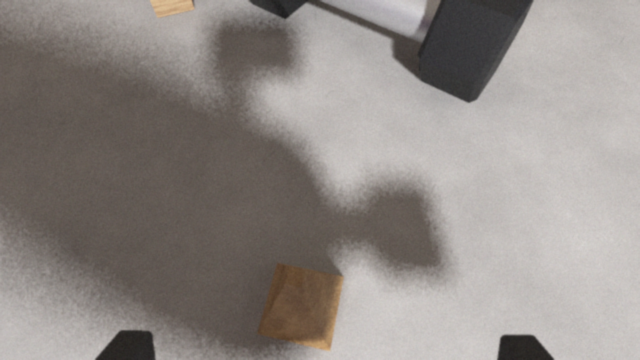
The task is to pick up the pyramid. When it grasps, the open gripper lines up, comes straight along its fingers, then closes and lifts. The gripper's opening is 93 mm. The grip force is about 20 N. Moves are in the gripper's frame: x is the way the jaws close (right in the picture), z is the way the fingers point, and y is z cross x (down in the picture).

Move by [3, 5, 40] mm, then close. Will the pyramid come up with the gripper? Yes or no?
Yes

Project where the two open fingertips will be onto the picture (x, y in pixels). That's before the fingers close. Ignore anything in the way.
[213, 292] and [455, 294]
